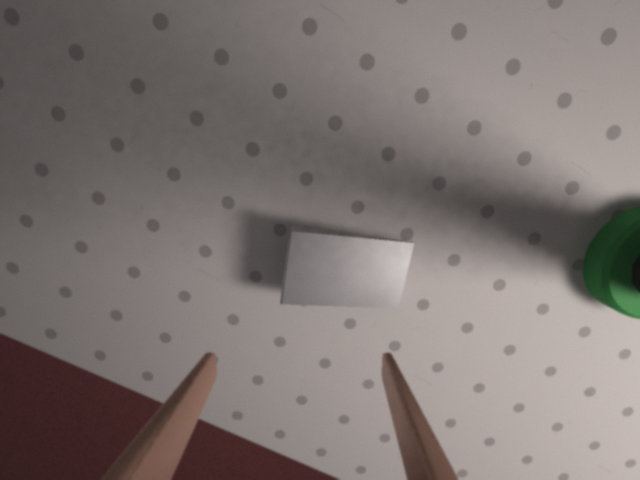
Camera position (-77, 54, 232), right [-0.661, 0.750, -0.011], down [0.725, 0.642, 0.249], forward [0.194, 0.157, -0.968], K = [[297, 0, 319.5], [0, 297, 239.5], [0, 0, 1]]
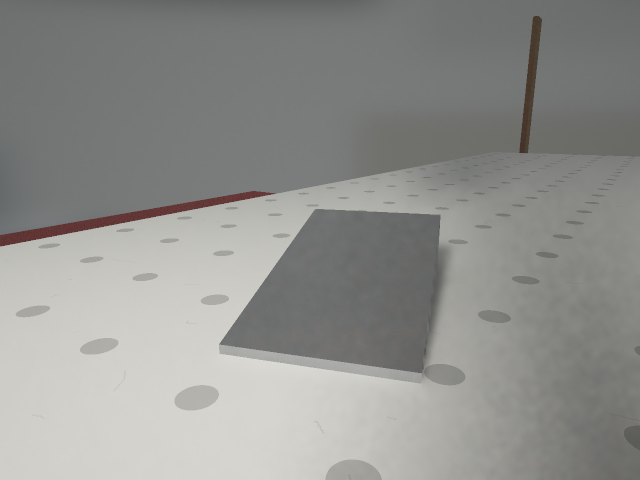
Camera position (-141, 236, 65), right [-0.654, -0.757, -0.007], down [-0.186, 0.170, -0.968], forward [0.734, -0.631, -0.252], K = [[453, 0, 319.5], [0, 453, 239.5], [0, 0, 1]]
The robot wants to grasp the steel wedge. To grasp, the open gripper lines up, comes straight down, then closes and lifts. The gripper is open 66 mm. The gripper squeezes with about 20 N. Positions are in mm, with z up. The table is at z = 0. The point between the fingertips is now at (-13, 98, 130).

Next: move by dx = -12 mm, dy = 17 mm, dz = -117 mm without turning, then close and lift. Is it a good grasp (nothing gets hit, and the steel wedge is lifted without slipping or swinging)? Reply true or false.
false
